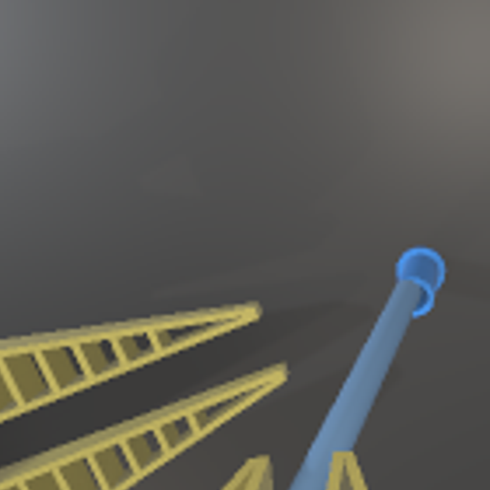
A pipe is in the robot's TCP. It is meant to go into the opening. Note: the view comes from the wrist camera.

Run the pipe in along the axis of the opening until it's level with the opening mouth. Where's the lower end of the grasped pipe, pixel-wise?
x=409, y=288

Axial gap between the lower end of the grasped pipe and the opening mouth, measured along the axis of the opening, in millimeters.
Unclear from this far: about 0 to 20 mm. A closer look would help.

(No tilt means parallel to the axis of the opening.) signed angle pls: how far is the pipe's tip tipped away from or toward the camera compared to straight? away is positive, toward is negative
-11.0°

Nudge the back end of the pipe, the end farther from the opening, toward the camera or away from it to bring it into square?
Toward the camera

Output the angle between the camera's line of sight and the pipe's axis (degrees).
30.0°

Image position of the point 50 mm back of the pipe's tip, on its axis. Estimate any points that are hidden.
x=358, y=393

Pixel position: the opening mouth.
x=414, y=297

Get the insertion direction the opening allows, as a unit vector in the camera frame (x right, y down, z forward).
[0.06, -0.27, 0.96]

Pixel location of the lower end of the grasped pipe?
x=408, y=291

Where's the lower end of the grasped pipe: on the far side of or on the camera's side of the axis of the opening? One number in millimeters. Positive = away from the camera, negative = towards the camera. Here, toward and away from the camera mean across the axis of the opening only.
-2

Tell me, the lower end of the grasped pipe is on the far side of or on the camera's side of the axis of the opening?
Camera's side

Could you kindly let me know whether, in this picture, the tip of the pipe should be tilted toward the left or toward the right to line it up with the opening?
The tip should be tilted toward the left.

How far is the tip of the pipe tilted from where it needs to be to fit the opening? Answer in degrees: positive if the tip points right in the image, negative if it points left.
+4.8°
